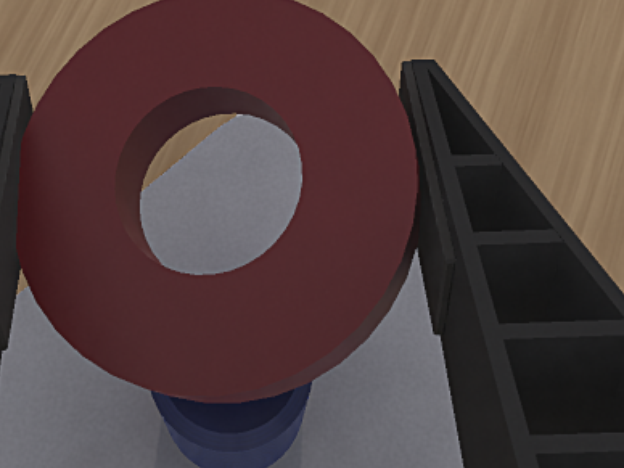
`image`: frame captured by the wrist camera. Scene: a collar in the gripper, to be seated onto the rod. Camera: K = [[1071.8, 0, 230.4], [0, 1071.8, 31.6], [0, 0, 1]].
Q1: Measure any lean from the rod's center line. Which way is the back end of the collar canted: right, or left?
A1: It's canted left.

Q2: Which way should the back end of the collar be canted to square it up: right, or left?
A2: It should be canted right.

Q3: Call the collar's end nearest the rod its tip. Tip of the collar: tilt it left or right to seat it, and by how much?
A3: Left by 11.3°

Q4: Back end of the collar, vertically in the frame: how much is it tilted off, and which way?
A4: 4.8°, down

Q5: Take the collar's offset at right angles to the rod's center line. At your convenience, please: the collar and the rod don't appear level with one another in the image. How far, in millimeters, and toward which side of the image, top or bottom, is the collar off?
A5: Toward the top, 17 mm
